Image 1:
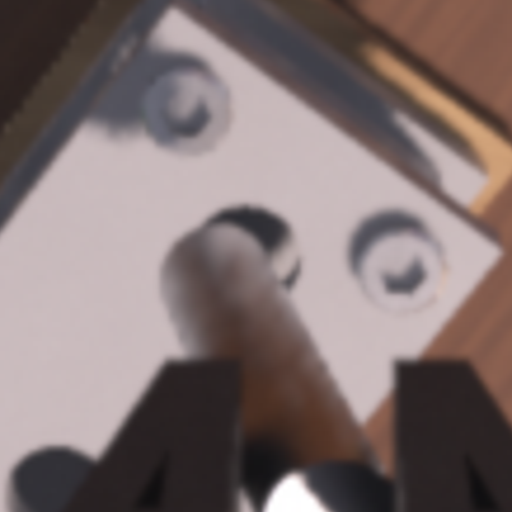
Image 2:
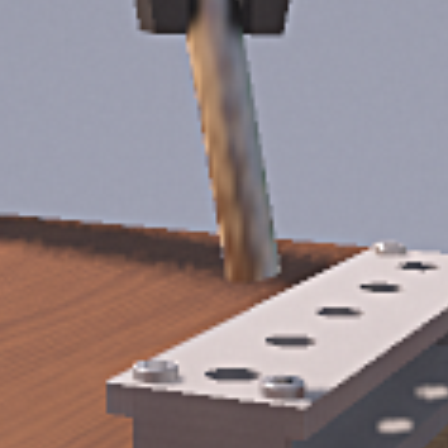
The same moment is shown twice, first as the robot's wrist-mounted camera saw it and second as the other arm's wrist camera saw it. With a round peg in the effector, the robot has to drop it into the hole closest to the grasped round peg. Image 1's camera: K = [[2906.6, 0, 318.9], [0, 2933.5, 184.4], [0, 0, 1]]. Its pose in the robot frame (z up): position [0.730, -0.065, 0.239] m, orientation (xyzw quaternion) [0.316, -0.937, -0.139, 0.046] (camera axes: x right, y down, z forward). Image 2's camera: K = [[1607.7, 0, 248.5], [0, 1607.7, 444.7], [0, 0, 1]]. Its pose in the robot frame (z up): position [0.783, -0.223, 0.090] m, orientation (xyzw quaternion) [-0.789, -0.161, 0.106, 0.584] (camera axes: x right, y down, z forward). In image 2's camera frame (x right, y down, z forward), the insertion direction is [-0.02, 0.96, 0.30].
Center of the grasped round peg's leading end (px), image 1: [214, 279]
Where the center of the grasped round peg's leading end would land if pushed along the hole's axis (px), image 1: [222, 210]
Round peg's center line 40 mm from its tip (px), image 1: [319, 493]
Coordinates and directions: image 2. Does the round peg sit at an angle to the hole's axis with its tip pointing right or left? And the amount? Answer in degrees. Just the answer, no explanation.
Right, 10°
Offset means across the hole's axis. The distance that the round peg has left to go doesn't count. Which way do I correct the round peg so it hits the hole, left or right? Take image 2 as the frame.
left
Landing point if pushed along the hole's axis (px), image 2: [251, 380]
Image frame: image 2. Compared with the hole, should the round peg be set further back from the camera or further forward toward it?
Further back
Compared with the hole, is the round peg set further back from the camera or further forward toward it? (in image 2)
Further forward
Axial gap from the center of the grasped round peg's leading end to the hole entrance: 16.1 mm
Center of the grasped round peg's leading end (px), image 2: [253, 274]
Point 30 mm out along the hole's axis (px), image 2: [237, 175]
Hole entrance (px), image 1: [245, 258]
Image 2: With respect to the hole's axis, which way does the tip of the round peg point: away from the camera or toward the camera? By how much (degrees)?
Away, 3°
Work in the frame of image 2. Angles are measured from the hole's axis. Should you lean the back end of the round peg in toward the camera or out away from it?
away
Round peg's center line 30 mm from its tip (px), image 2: [220, 68]
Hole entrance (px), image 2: [233, 374]
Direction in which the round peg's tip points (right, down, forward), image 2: [0.16, 0.92, 0.35]
